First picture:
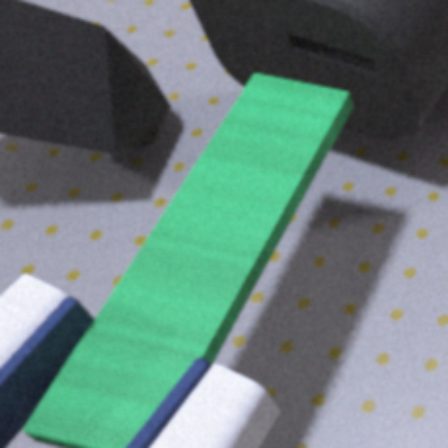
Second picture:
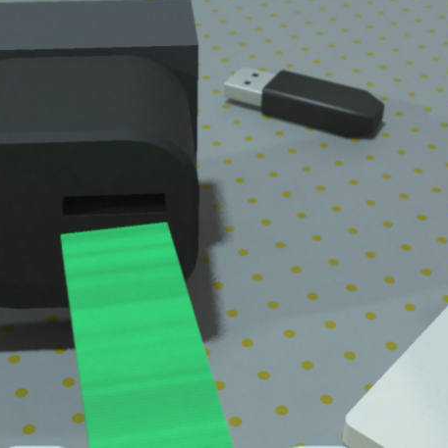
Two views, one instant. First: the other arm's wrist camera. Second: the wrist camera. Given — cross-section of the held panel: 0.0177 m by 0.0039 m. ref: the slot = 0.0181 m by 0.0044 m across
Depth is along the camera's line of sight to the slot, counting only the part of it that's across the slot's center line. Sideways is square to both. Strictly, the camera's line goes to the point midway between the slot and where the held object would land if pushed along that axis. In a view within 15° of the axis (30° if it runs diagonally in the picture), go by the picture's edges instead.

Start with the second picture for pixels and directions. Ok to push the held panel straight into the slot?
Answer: Not yet. Tilt the held panel's rear end 8° to the left, pivoting on its tip. Then guide it straight in.
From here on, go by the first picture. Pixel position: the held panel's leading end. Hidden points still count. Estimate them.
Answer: (304,89)
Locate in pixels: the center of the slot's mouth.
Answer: (332,54)
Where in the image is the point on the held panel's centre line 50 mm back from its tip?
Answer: (151,346)
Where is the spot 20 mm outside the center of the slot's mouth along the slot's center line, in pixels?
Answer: (267,134)
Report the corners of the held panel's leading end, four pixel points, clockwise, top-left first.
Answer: (254,72), (349,91), (353,105), (260,87)
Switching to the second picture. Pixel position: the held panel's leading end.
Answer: (114,237)
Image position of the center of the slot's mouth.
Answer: (114,204)
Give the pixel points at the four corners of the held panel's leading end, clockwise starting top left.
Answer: (60,233), (166,221), (166,240), (62,252)
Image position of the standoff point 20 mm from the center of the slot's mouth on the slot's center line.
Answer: (114,280)
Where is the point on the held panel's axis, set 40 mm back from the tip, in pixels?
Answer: (154,423)
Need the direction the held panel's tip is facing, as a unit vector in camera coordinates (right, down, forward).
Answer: [-0.19, -0.56, 0.81]
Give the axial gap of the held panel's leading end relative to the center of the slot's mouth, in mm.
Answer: 9.1 mm
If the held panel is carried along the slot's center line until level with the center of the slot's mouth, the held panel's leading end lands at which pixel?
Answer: (114,204)
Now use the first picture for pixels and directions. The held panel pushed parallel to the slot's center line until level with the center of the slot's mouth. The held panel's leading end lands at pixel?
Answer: (332,54)
